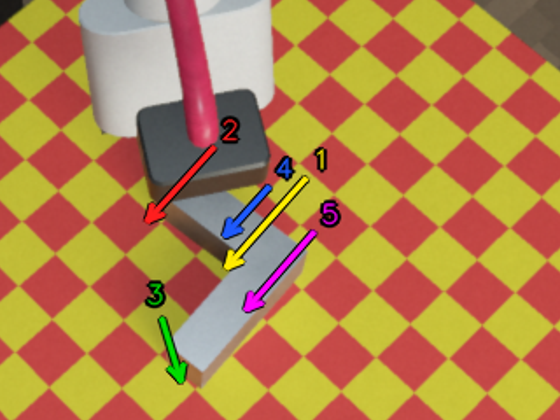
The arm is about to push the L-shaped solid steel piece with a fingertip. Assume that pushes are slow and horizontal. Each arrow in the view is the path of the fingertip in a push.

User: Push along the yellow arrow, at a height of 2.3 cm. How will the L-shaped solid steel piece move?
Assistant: It slides along with almost no turn.
